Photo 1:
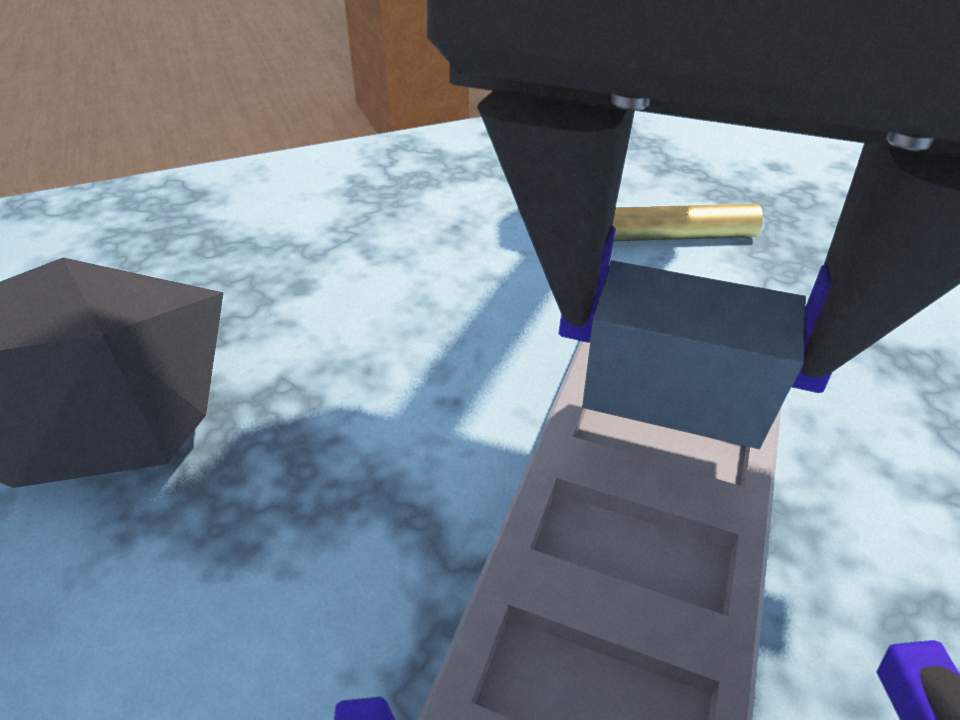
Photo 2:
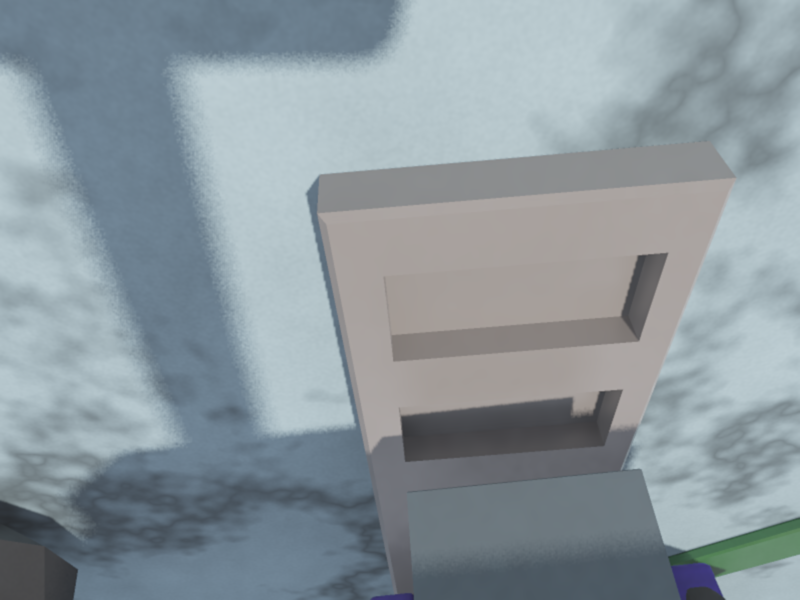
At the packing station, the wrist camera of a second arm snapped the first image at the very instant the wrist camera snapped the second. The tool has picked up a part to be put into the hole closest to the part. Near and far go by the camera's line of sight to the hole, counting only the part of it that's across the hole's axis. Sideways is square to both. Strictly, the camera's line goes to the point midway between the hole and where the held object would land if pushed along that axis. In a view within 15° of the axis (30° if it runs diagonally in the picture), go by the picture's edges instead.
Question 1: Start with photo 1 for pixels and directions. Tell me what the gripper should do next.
Swing the part's rear end 8.0° farther from the camera, pivoting on its leading end. Turn it 3.1° clockwise, as seen from its rear end. Move the part 1 mm farther from the camera. Then push it straight in.
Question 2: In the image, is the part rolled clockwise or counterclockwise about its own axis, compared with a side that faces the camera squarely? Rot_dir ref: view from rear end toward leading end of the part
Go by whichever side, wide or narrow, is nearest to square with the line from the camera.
counterclockwise
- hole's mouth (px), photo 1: (663, 431)
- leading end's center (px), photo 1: (673, 397)
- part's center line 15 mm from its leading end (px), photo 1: (687, 349)
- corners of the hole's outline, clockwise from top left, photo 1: (593, 383), (753, 426), (745, 486), (572, 436)
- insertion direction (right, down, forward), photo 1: [-0.01, 0.73, 0.68]
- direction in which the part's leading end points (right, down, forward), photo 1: [0.04, 0.64, 0.77]
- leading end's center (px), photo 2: (520, 497)
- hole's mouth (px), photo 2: (507, 427)
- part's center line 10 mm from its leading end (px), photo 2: (532, 563)
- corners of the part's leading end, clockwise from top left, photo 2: (406, 491), (641, 467), (621, 502), (416, 522)
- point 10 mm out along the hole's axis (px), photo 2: (518, 482)
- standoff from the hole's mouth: 12 mm
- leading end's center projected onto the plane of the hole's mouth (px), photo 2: (507, 431)
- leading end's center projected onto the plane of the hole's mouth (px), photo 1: (662, 435)
